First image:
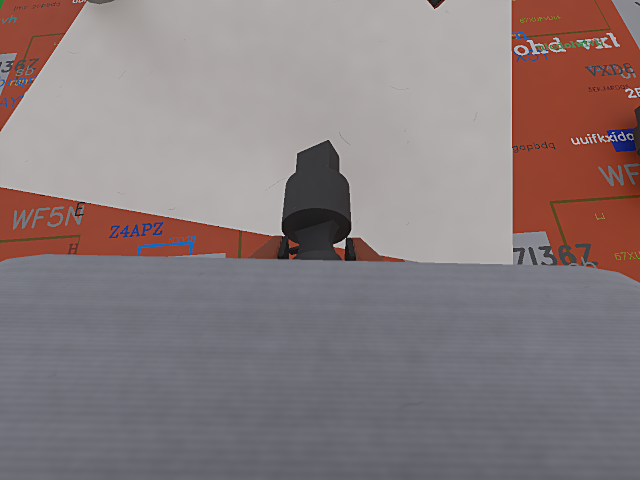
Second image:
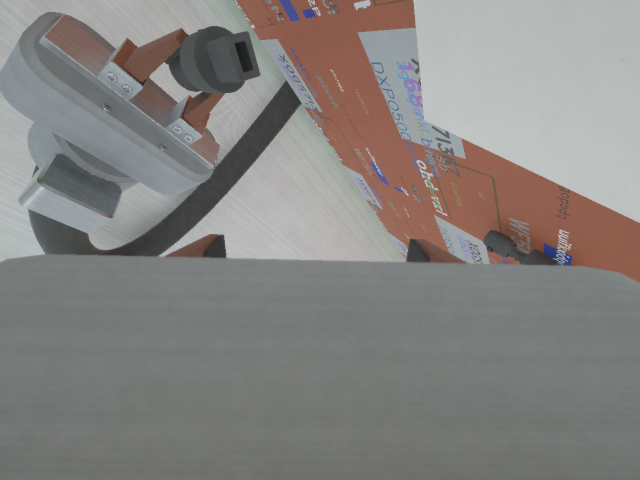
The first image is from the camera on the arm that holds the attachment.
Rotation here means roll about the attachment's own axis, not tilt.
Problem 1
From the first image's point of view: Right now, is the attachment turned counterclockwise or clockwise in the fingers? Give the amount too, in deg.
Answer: Counterclockwise, 29.8°
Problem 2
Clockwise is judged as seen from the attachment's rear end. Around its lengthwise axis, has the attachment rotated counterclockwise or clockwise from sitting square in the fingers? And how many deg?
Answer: Counterclockwise, 29.8°
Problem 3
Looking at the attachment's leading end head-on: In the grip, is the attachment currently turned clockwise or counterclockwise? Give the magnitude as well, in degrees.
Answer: Clockwise, 29.8°
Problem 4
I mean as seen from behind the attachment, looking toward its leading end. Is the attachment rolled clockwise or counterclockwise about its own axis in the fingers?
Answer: Counterclockwise
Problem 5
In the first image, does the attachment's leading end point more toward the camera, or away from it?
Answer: Away
